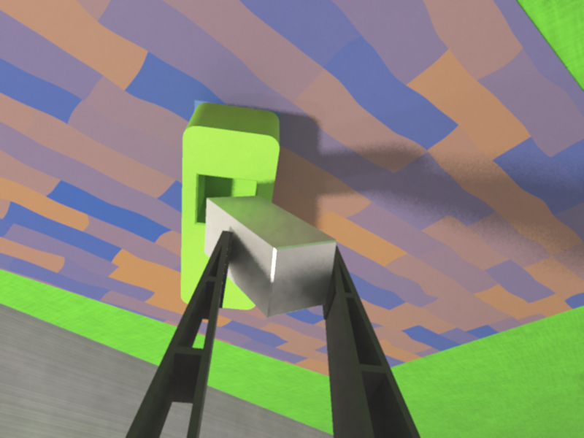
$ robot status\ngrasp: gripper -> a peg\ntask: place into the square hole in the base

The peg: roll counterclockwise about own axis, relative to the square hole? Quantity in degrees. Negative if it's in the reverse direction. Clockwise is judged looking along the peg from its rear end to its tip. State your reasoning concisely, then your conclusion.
Across its tip, its midline runs from [230, 247] to [233, 197]
Matched to the square hole, that would run from [230, 247] to [232, 197]
So it's rolled about 2° clockwise
Answer: -2
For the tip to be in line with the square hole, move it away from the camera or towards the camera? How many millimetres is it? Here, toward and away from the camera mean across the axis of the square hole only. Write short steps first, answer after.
Tip at [231, 222], square hole at [225, 203]
Gap along the axis ≈ 9.8 mm
Pushed straight in, it lands at [233, 210]
Its miss has a component of 5.9 px away from the camera
Scale that way ≈ 1.85 px/mm
Offset = 5.9 / 1.85 = 3.2 mm
Answer: Towards, 3.2 mm
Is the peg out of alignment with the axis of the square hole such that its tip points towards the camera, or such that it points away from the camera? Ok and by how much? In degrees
Away, 19°
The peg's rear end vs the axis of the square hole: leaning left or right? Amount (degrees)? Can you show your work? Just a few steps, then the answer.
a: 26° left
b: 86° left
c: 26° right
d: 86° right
Tip at [231, 222]
50 mm back along its center line: [290, 268]
If it were straight, that would be at [217, 305]
The difference has a component of 64.7 px right
At about 2.93 px/mm, that's 64.7 / 2.93 = 22.1 mm
Its rear end leans asin(22.1 / 50) = 26° that way, so its tip points left
Answer: c
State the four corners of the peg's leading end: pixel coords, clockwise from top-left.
[207, 198], [257, 196], [253, 244], [205, 250]
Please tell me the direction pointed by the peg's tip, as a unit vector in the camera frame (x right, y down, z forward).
[-0.52, -0.31, 0.80]
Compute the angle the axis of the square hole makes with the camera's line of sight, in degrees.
32°
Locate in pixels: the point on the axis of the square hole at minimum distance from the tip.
[223, 215]
